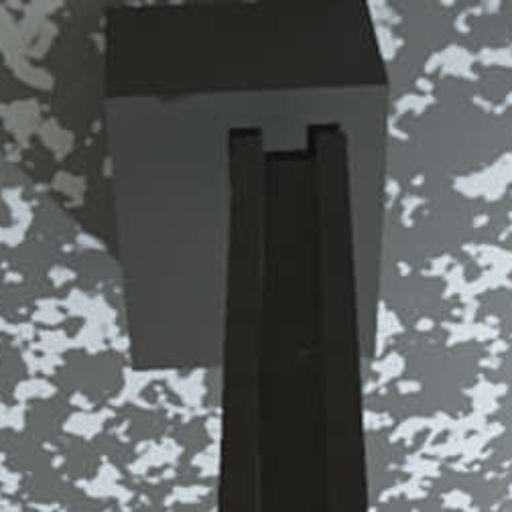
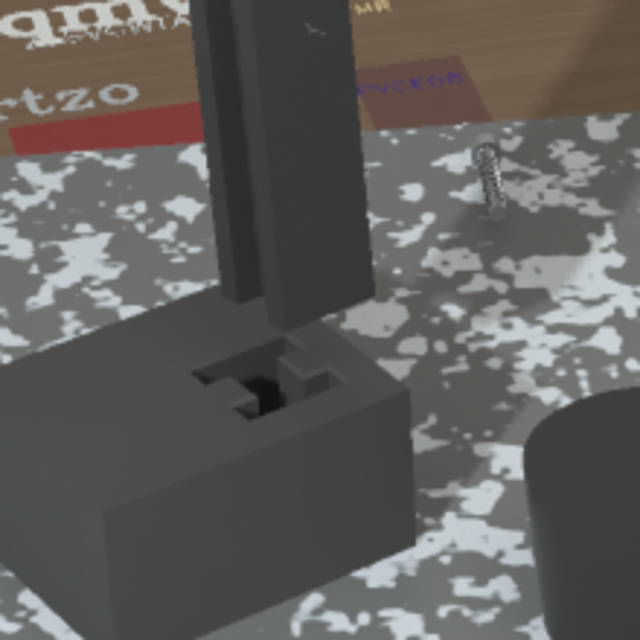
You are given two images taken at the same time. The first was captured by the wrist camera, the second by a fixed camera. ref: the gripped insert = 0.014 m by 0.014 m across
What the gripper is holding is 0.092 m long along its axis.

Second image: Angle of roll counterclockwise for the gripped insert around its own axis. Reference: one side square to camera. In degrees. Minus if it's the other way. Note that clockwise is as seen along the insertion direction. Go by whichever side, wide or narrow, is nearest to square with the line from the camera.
+33
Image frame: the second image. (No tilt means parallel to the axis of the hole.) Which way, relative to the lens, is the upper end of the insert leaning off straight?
Away from the lens
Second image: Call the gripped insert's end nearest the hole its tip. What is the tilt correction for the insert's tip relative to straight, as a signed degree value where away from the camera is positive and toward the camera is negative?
+4°
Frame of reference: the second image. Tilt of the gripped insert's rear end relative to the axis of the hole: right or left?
Left
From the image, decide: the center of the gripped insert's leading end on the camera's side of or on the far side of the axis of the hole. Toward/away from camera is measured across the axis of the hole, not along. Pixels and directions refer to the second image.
Far side
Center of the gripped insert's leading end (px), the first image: (292, 183)
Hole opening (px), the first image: (283, 174)
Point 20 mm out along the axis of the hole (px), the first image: (297, 264)
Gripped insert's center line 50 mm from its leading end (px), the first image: (294, 453)
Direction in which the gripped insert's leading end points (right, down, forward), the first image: [0.00, -0.70, 0.72]
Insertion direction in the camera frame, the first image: [-0.08, -0.70, 0.71]
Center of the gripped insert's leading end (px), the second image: (298, 295)
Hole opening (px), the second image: (267, 374)
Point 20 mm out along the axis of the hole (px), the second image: (258, 239)
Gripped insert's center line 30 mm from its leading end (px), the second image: (276, 77)
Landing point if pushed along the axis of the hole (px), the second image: (302, 362)
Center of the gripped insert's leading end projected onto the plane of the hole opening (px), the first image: (285, 141)
